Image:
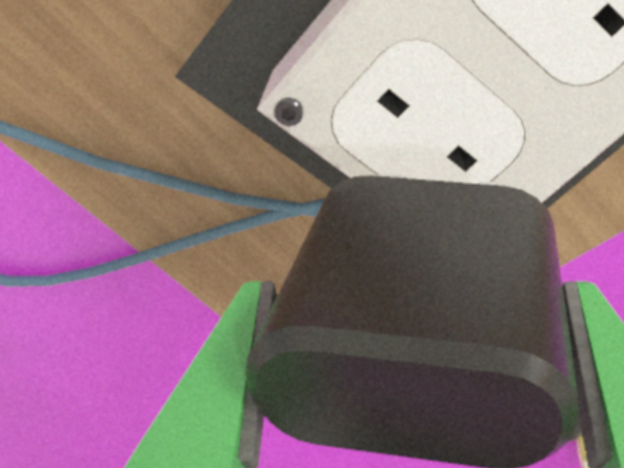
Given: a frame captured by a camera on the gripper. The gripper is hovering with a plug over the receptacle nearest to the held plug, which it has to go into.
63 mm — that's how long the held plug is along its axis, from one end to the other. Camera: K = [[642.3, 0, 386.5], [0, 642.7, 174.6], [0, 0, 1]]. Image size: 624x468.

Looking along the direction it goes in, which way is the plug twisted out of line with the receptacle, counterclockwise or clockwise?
It's twisted 41° counterclockwise out of line.
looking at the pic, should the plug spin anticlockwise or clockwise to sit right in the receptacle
clockwise
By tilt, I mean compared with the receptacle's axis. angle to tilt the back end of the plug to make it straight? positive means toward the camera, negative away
-4°
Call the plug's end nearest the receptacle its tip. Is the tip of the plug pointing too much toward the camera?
No
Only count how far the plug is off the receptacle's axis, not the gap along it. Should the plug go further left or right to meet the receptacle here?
left
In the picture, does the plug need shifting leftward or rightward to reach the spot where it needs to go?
It needs shifting leftward.
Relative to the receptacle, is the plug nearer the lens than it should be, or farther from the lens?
Farther
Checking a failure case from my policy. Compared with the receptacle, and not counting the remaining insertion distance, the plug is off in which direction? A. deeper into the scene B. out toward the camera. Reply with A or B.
A
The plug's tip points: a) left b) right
b
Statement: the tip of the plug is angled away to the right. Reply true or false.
true
